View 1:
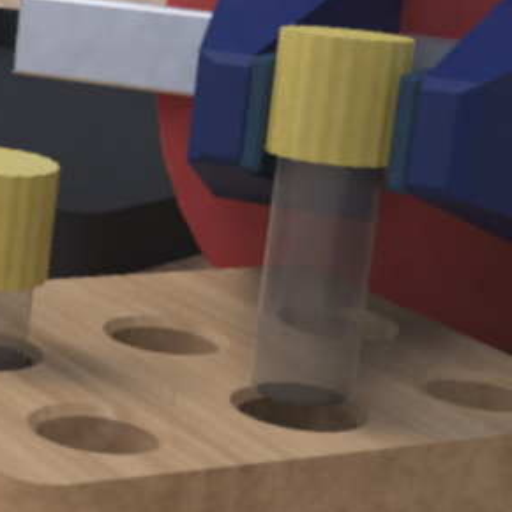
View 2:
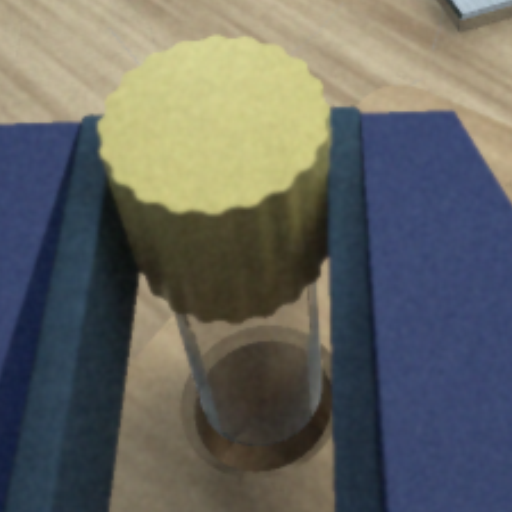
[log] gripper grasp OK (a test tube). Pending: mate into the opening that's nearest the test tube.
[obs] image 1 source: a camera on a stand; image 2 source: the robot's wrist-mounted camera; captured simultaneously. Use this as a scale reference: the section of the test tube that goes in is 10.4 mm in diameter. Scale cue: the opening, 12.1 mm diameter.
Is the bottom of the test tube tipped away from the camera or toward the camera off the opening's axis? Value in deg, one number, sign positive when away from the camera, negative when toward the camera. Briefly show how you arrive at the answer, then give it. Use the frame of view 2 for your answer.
If it were straight, the test tube would be seen about 29° from end-on
It's seen about 24° from end-on
Its back end leans 29 - 24 = 5° toward the camera, so its bottom points away from the camera
=> 5
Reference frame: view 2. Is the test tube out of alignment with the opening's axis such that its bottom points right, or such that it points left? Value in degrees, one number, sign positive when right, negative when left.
-1
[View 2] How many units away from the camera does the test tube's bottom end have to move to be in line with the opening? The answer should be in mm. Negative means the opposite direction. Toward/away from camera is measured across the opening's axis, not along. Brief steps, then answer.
View 2: bottom at (262, 389), opening at (262, 397)
View 1: bottom at (299, 393), opening at (298, 407)
Let g be the gap along the axis, d the offset away from view 2's camera, and s the offset to the right in view 2
s ≈ 0.1 mm
In view 2 it looks 0.6 mm out along the axis: 0.47 g + 0.88 d = 0.6
In view 1 it looks 1.4 mm out along the axis: 0.95 g - 0.31 d = 1.4
Solving: g = 1.4 mm, d = -0.1 mm
=> 0.1
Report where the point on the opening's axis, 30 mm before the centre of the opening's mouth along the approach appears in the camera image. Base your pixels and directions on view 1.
(343, 119)
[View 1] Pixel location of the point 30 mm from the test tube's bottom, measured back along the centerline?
(338, 100)
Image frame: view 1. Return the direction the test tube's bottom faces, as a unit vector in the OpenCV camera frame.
[-0.08, 0.97, 0.23]
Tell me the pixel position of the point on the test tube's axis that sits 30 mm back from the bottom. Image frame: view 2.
(226, 185)
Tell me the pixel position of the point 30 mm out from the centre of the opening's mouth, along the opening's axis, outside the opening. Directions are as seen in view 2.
(211, 173)
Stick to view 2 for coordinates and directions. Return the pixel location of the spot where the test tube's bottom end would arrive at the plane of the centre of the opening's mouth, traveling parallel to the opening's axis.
(263, 397)
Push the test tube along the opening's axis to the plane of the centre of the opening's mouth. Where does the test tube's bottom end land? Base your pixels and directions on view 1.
(297, 407)
